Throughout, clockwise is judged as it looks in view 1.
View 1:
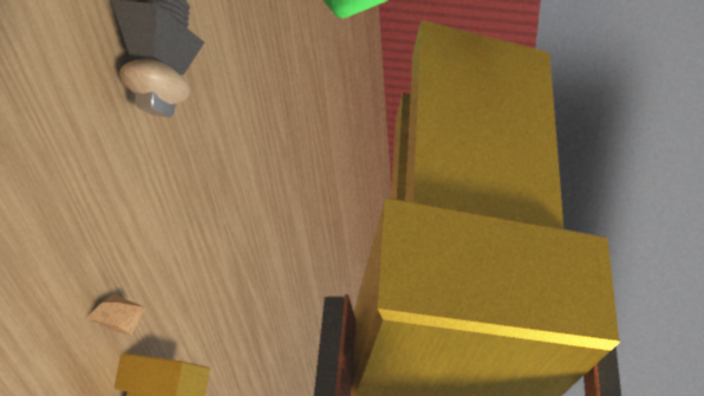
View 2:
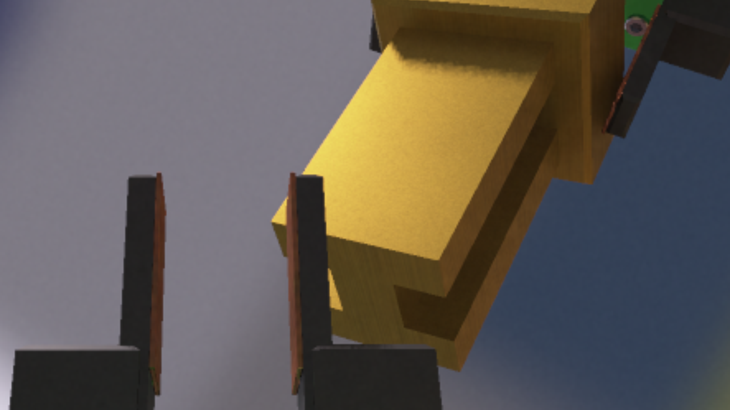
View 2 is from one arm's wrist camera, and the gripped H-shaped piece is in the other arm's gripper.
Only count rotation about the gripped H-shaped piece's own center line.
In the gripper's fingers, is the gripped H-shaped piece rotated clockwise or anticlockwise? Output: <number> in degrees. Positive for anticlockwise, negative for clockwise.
-16
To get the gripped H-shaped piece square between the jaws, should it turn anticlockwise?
Yes
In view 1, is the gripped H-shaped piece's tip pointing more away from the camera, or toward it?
Away
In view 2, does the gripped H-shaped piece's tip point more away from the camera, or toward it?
Toward
